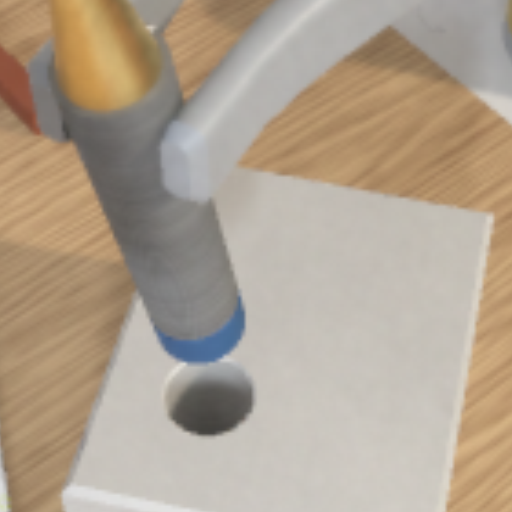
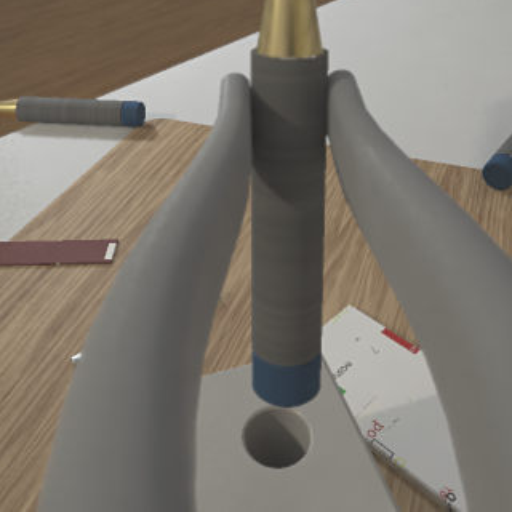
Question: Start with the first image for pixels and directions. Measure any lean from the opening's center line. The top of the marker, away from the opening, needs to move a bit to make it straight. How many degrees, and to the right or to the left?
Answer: 7° to the right
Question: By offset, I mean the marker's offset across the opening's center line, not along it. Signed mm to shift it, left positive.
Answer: -0.7 mm
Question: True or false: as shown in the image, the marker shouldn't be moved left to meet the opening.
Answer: True
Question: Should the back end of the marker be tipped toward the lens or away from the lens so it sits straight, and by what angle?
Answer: Away from the lens, 8°
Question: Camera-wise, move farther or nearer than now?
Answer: Nearer
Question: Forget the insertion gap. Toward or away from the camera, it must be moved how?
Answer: Toward the camera
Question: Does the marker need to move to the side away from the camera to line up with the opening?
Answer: No
